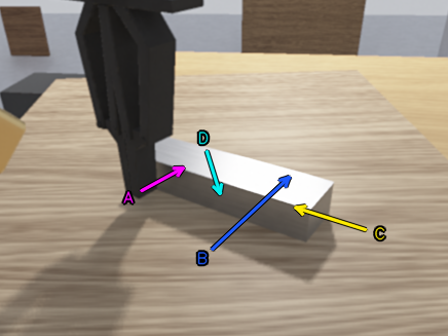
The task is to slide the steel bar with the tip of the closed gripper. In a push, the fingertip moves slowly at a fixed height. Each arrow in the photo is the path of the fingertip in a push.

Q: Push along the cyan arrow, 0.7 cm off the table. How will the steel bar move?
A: It slides, and turns counterclockwise by about 20° (seen from above).
